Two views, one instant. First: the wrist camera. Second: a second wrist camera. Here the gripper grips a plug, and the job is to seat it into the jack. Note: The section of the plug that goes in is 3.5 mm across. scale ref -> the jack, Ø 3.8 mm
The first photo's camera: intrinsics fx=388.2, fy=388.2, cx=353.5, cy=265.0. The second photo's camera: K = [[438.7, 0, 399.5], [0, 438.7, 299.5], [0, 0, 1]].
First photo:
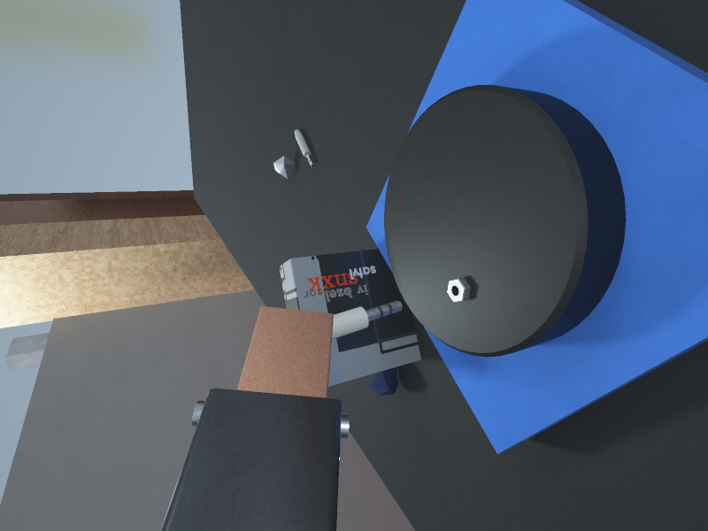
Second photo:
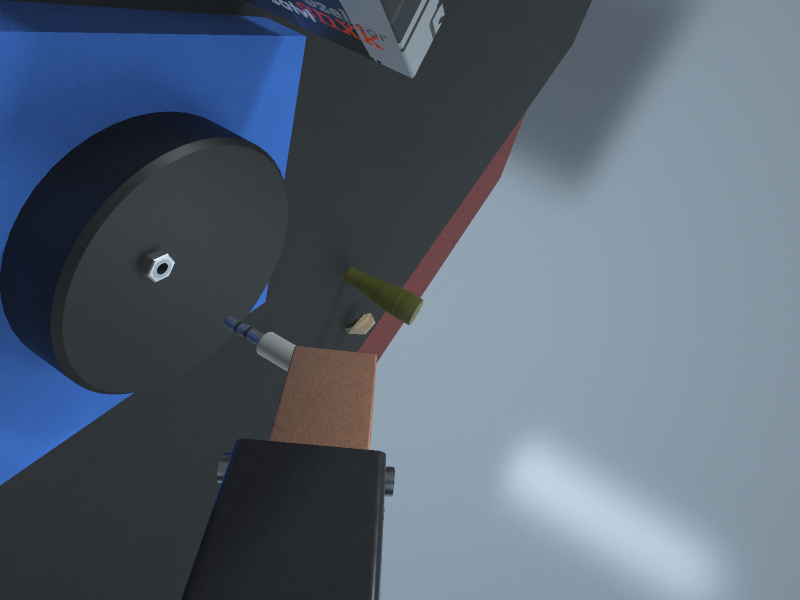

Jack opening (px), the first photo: (455, 290)
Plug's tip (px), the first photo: (400, 305)
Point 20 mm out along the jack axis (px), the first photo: (411, 299)
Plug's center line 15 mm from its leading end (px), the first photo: (360, 318)
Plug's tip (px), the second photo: (227, 320)
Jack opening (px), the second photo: (162, 268)
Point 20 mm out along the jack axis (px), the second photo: (215, 302)
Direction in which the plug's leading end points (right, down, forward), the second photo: [-0.86, -0.43, 0.29]
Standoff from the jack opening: 0.0263 m
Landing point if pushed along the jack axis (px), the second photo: (156, 275)
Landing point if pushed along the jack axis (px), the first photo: (460, 293)
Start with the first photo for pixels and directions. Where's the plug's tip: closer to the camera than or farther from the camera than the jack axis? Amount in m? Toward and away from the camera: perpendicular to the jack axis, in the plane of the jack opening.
0.0021 m closer
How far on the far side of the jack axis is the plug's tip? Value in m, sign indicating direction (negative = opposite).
-0.0021
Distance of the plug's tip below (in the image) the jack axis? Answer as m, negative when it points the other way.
0.0012
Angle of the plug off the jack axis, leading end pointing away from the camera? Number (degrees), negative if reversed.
-4
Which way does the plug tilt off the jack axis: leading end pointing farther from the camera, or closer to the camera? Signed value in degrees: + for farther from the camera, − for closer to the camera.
-4
